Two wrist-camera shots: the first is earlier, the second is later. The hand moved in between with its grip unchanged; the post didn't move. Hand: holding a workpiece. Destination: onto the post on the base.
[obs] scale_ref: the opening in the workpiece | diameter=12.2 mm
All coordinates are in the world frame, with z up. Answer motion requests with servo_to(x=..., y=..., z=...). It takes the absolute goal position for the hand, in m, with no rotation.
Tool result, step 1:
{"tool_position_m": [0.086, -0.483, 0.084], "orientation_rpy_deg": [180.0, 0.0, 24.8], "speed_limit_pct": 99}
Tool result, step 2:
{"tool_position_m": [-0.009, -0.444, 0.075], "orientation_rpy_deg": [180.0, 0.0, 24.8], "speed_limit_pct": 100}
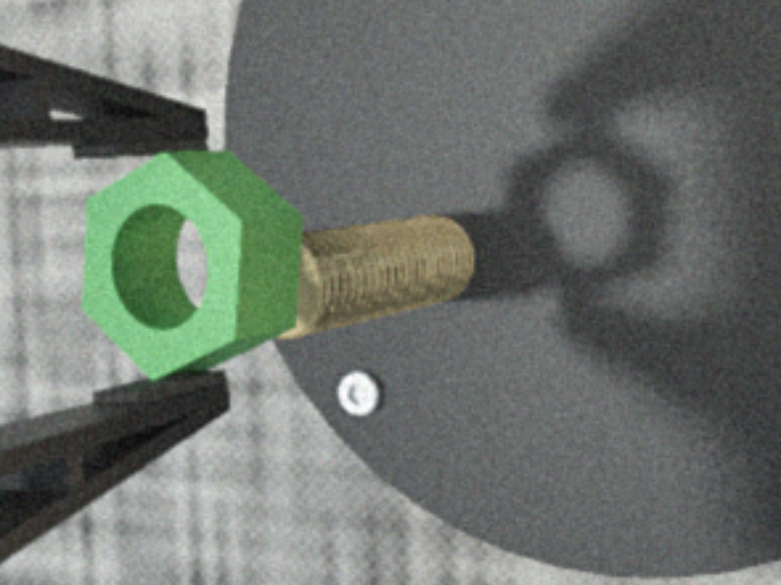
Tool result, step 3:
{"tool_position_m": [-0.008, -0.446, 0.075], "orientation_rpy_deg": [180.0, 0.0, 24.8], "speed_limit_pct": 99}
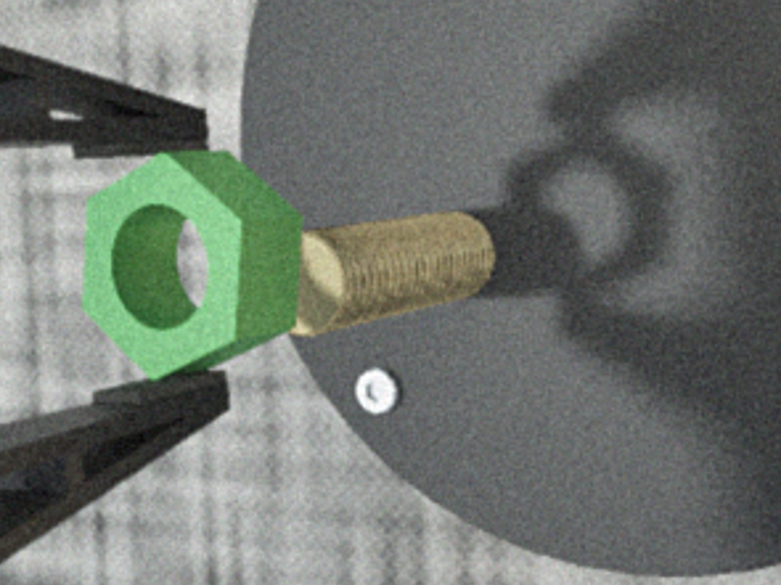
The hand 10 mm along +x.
servo_to(x=0.002, y=-0.446, z=0.075)

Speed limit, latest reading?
99%

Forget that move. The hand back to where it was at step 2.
servo_to(x=-0.009, y=-0.444, z=0.075)

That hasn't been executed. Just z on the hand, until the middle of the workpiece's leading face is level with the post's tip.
servo_to(x=-0.008, y=-0.446, z=0.060)
